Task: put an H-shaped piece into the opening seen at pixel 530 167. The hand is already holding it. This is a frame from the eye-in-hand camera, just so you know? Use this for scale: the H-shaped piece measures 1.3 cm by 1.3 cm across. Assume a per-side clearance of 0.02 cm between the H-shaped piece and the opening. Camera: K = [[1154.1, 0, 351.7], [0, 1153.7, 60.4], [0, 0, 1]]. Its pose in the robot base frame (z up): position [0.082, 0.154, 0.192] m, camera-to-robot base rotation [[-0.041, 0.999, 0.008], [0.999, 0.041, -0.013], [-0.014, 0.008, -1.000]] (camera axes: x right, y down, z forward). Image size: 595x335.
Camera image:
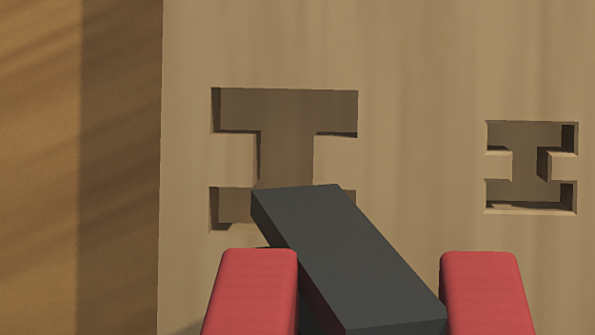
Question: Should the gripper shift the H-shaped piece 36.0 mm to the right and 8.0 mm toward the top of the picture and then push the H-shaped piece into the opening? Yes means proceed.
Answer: No. Swing the H-shaped piece's back end 19 deg to the left and 14 deg toward the top of the picture, pivoting on its tip. Then make that move, and slide it straight in.

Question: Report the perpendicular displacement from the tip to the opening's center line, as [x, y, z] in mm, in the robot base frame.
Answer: [-9.5, 35.6, 0.0]

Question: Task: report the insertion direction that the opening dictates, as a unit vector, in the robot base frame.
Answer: [0.00, 0.00, -1.00]

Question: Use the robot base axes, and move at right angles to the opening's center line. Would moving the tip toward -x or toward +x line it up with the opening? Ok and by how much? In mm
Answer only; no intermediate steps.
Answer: 9.5 mm -x

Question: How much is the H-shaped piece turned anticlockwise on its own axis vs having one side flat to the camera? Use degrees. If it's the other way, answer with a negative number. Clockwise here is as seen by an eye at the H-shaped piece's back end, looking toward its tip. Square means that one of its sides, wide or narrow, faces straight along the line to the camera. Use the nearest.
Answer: -34
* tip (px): (293,228)
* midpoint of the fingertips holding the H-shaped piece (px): (368,292)
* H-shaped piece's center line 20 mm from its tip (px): (334,287)
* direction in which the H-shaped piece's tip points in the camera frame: [-0.32, -0.25, 0.91]
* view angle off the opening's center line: 10 deg

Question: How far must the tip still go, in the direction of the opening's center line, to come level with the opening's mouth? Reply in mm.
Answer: Hard to tell when looking along the axis: probably 0 to 14 mm. A side view would help.
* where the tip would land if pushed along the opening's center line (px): (296,219)
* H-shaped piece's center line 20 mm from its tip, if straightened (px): (282,251)
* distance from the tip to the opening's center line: 36.9 mm
